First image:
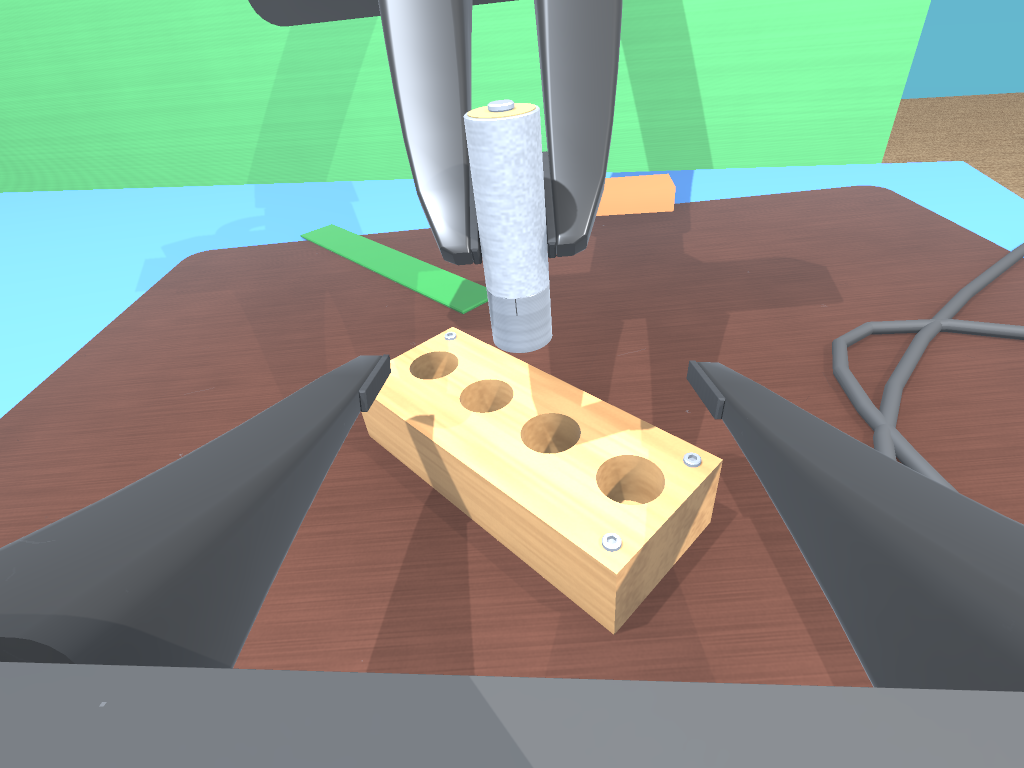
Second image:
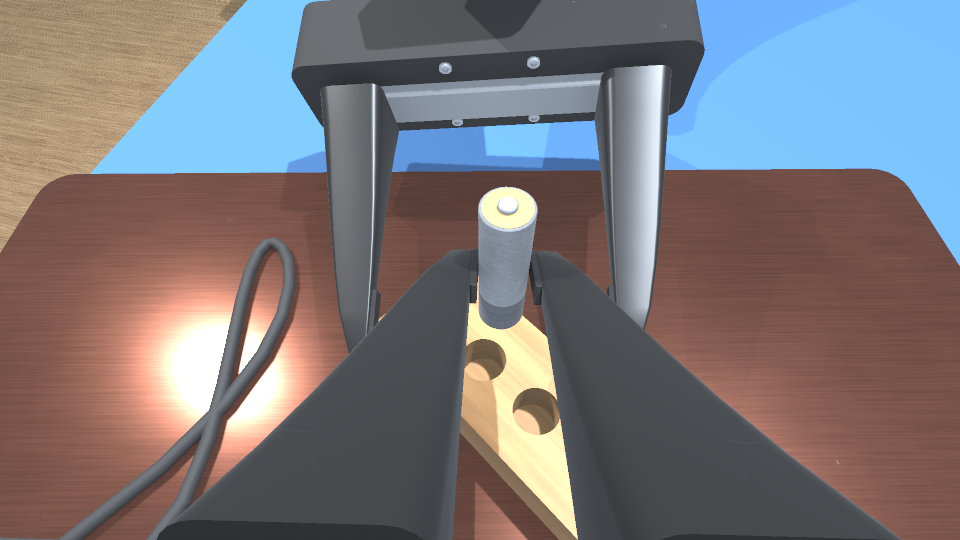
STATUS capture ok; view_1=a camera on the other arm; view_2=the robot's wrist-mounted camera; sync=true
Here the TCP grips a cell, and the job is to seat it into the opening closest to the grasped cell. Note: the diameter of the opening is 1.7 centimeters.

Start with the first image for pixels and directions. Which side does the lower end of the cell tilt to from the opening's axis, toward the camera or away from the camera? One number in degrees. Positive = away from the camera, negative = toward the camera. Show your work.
Lower end at x=522, y=337
50 mm back along its center line: x=501, y=109
If it were straight, that would be at x=501, y=109
The difference has a component of 0.0 px away from the camera
At about 0.99 px/mm, that's 0.0 / 0.99 = 0.0 mm
Its top leans asin(0.0 / 50) = 0° that way
=> 0

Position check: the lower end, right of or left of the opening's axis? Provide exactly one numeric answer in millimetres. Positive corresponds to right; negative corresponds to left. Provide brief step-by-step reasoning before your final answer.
Lower end at x=522, y=337, opening at x=550, y=432
Gap along the axis ≈ 33.4 mm
Pushed straight in, it lands at x=532, y=439
Its miss has a component of 18.7 px left
Scale that way ≈ 3.57 px/mm
Offset = 18.7 / 3.57 = 5.2 mm
=> -5.2

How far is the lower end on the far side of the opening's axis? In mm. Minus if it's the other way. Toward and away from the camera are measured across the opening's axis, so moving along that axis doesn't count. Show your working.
The first image: lower end at x=522, y=337, opening at x=550, y=432
The second image: lower end at x=500, y=310, opening at x=483, y=359
Let g be the gap along the axis, d the offset away from the first image's camera, and s the offset to the right in the first image
s ≈ -5.2 mm
In the first image it looks 23.2 mm out along the axis: 0.74 g + 0.67 d + 0.02 s = 23.2
In the second image it looks 15.8 mm out along the axis: 0.41 g - 0.91 d - 0.01 s = 15.8
Solving: g = 33.5 mm, d = -2.2 mm
=> -2.2
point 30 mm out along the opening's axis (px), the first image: x=544, y=342
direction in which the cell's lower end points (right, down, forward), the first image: [0.09, 0.80, 0.60]
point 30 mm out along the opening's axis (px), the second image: x=484, y=321
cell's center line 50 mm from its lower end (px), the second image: x=507, y=207
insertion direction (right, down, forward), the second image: [0.00, 0.55, 0.83]
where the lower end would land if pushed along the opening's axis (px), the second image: x=497, y=353

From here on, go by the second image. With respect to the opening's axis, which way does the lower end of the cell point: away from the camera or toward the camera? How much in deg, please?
0°

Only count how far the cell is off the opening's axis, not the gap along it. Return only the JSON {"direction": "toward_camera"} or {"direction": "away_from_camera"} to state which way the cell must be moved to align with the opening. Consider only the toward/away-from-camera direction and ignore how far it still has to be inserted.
{"direction": "toward_camera"}

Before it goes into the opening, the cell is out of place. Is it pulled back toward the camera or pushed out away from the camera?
Pushed out
